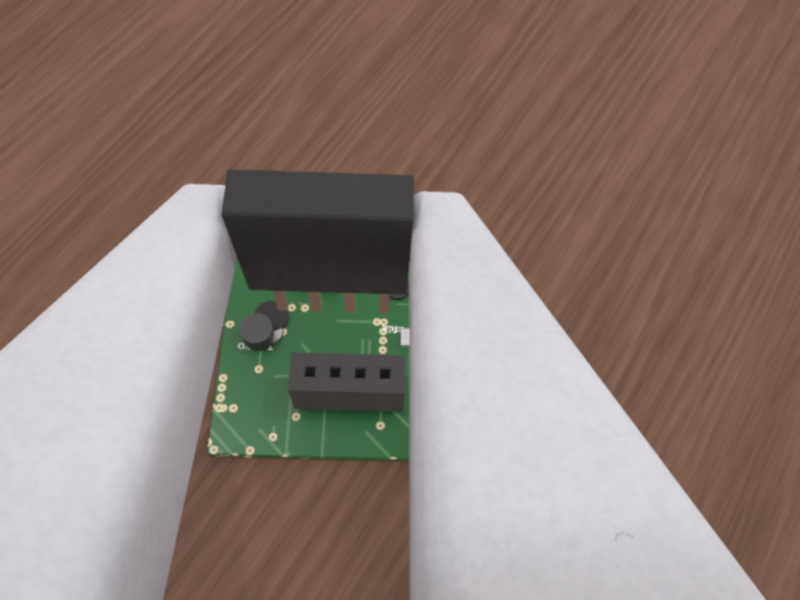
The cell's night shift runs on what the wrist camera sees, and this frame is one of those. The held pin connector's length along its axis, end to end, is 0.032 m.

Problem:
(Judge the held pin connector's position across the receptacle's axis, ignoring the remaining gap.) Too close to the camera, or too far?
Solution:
Too close.
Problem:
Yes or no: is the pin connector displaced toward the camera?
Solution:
Yes
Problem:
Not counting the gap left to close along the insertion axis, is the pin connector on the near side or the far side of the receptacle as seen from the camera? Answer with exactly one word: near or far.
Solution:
near
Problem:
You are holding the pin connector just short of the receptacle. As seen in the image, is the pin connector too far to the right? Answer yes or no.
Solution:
No
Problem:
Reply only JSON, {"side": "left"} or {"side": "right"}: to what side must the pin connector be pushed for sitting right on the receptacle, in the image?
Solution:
{"side": "right"}
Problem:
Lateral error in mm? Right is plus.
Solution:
-0.9 mm
